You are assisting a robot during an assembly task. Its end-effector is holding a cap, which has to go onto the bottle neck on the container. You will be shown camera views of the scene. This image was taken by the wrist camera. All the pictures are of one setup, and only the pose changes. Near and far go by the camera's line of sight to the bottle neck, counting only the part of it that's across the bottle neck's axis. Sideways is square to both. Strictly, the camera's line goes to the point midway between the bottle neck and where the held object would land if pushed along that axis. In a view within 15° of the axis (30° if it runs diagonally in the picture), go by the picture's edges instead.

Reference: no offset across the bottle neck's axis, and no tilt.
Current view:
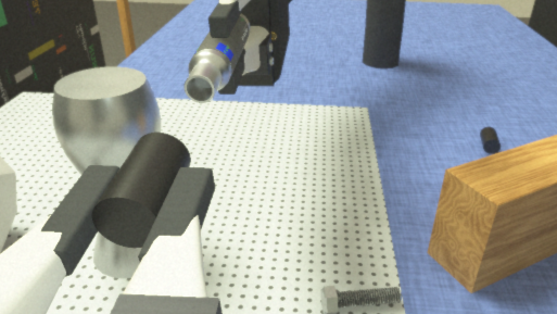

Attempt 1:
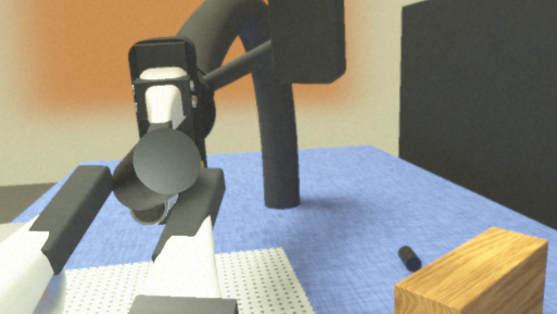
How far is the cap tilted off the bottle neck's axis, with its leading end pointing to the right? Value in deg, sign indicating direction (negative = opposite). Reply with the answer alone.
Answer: -10
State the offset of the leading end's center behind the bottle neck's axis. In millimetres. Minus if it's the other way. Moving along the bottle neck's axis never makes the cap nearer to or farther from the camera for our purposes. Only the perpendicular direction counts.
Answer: -8.6
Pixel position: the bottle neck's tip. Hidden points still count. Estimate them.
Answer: (148, 207)

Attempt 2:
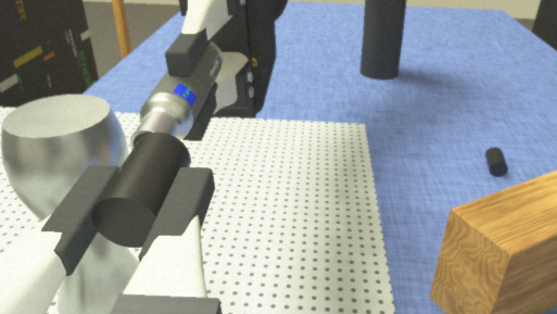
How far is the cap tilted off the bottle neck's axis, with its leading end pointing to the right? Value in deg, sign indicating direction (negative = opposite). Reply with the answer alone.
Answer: 0
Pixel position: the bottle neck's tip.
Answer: (148, 146)

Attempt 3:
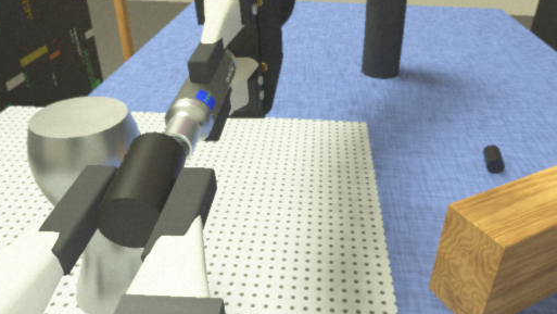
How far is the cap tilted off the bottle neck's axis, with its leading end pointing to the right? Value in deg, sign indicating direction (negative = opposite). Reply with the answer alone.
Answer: -4
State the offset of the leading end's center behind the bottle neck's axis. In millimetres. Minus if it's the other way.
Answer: -7.1
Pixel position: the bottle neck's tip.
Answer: (175, 147)

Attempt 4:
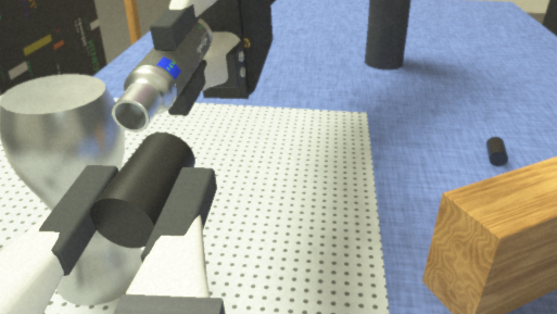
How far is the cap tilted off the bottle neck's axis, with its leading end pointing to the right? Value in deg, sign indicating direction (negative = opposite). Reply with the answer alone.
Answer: 3
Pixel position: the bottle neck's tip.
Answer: (130, 116)

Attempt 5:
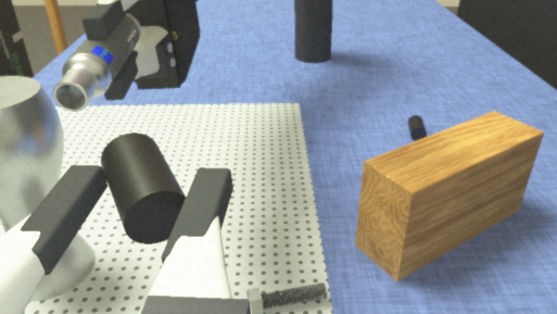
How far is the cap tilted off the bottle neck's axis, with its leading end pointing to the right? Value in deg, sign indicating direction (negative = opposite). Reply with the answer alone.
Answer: -22
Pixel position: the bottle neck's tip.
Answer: (70, 97)

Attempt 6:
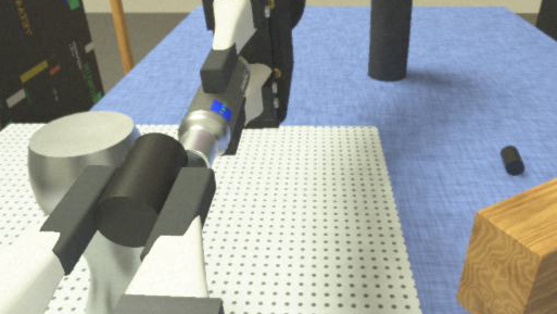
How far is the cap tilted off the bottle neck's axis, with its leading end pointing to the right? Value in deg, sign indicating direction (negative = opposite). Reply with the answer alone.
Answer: -2
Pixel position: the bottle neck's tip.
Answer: (191, 165)

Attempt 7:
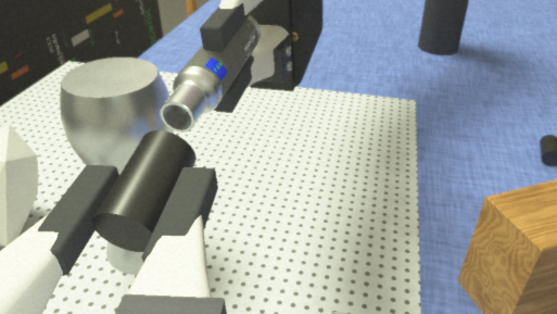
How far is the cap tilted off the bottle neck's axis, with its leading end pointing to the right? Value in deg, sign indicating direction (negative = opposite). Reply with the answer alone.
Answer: -5
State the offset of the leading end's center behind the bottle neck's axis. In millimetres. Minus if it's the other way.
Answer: -2.9
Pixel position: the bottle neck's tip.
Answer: (177, 117)
